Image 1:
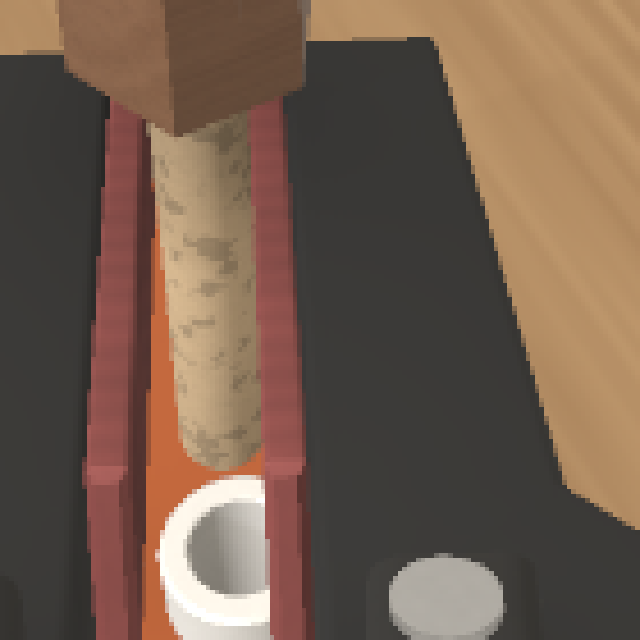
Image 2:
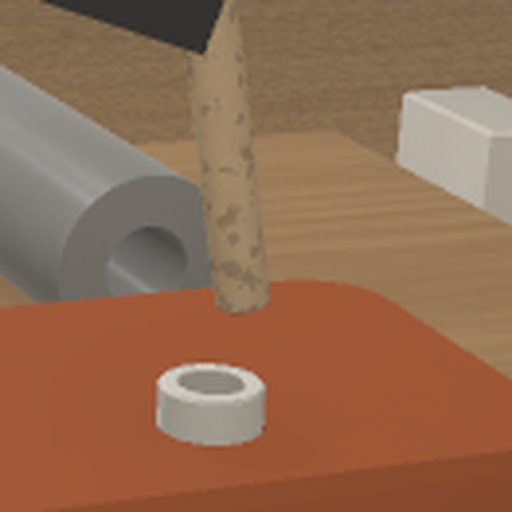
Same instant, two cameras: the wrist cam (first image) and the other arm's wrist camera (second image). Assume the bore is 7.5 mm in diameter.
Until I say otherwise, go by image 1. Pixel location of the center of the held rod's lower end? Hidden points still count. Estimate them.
(222, 432)
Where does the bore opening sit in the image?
(240, 545)
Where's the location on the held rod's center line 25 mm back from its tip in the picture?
(208, 247)
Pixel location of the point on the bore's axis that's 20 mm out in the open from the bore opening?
(213, 365)
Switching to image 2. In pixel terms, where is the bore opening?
(212, 381)
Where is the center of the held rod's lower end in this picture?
(243, 305)
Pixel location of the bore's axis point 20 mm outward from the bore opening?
(223, 208)
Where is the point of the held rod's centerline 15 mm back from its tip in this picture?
(228, 175)
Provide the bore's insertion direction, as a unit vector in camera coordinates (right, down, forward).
[-0.04, 0.92, 0.39]
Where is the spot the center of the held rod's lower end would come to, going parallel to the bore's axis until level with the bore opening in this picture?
(238, 381)
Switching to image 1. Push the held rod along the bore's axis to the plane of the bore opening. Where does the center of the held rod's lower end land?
(234, 510)
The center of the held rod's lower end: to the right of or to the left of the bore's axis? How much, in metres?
0.0000 m
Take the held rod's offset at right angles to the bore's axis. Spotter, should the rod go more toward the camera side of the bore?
Yes
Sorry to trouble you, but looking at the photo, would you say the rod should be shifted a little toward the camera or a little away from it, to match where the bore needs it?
toward
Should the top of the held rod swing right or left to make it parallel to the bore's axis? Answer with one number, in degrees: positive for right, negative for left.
-2
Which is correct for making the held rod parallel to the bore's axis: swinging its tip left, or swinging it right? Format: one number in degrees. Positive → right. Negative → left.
+2
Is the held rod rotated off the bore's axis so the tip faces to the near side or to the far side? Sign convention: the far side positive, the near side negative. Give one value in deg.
+10
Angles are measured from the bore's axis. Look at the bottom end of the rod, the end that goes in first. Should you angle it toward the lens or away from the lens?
toward
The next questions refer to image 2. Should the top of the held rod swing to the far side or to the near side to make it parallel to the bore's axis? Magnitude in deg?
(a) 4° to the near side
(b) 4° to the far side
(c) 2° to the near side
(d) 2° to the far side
b
